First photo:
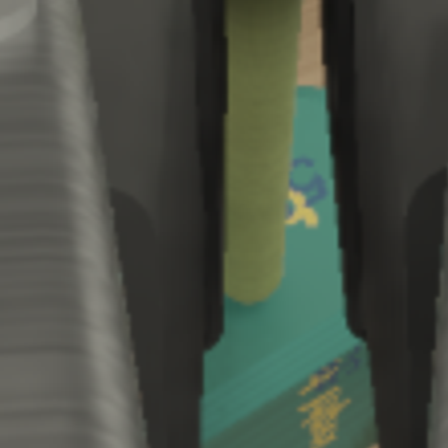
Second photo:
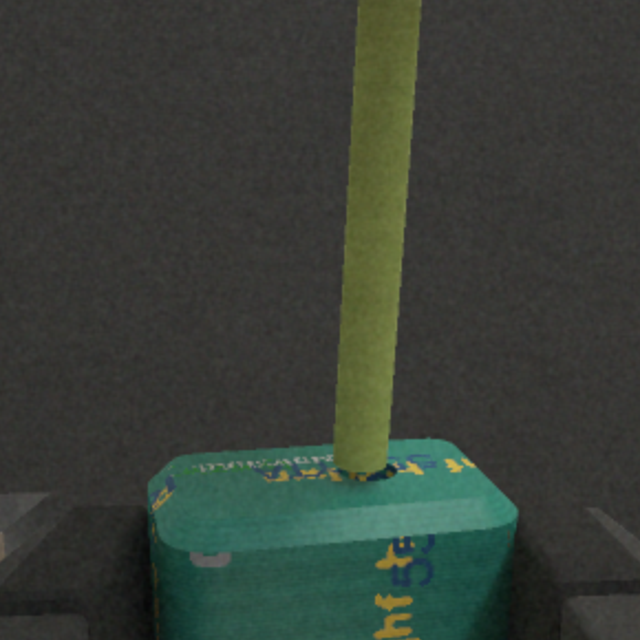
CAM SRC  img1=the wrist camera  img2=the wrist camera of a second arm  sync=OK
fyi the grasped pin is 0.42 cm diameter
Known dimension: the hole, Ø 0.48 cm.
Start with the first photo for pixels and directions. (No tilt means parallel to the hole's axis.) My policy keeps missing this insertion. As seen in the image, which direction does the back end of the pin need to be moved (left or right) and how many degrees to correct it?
Left, 2 degrees
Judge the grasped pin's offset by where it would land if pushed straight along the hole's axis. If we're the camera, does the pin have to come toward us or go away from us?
away from us
